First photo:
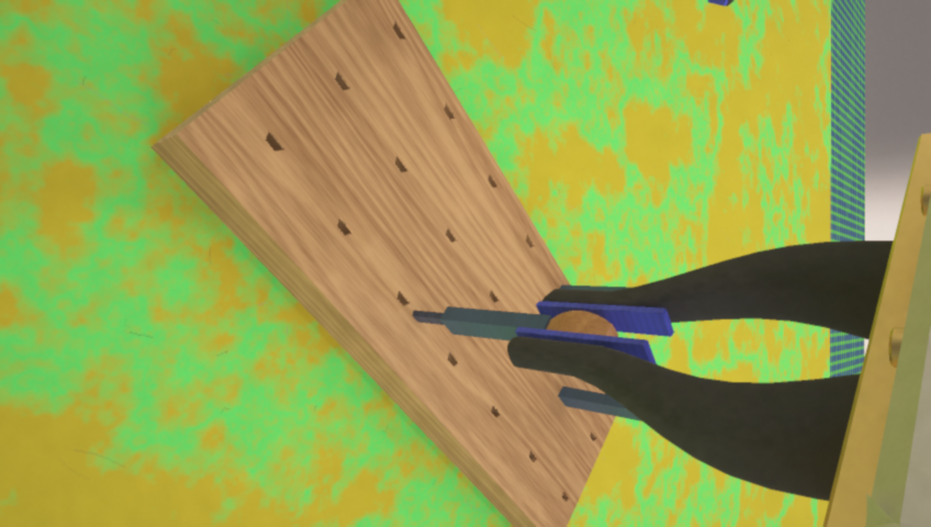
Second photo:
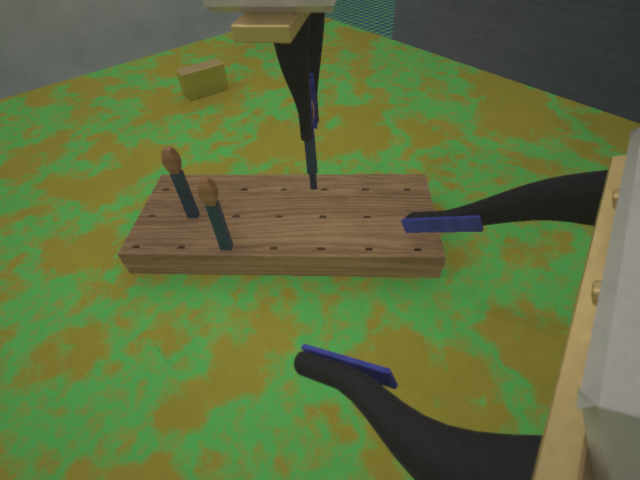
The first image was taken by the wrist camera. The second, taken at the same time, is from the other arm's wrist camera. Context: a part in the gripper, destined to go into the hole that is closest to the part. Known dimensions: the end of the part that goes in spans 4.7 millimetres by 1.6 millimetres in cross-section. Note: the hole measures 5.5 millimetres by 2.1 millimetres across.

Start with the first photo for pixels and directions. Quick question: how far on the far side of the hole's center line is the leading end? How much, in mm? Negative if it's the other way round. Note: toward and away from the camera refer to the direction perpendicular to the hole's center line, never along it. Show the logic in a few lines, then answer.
The first photo: leading end at (416,317), hole at (402,299)
The second photo: leading end at (314,188), hole at (324,189)
Let g be the gap along the axis, d the offset away from the first photo's camera, and s the offset downward in the first photo
s ≈ 4.8 mm
In the first photo it looks 4.3 mm out along the axis: 0.62 g + 0.79 d - 0.02 s = 4.3
In the second photo it looks 0.7 mm out along the axis: 0.77 g - 0.37 d + 0.52 s = 0.7
Solving: g = 0.2 mm, d = 5.4 mm
So: 5.4
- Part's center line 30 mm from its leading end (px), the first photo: (490,324)
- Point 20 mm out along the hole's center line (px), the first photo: (448,302)
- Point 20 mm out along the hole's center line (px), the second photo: (323,165)
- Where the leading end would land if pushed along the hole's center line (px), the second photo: (314,188)
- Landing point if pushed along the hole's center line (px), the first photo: (415,316)
